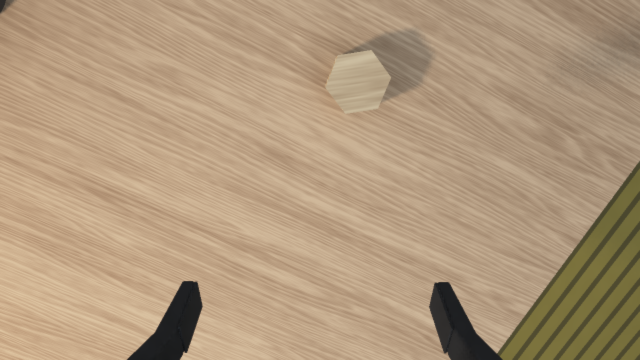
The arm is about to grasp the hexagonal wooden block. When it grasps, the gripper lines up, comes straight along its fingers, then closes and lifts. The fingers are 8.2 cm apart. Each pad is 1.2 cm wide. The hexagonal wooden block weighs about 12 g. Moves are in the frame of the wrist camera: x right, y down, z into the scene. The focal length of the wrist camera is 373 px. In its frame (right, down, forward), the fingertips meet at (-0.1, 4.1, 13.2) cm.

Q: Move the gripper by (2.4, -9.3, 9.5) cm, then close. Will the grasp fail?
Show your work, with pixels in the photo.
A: Open fingertips: (290, 93) and (424, 94)
Their height above the table: 1.4 cm
Way in: clear.
The fingers overlap it by 0.9 cm from their tips.
Width at the pads: 3.6 cm
Once gripped, the pads press on it about 10° from head-on.
Weight: about 12 g
Center of mass: (356, 82)
The pads can hold that.
Answer: No.
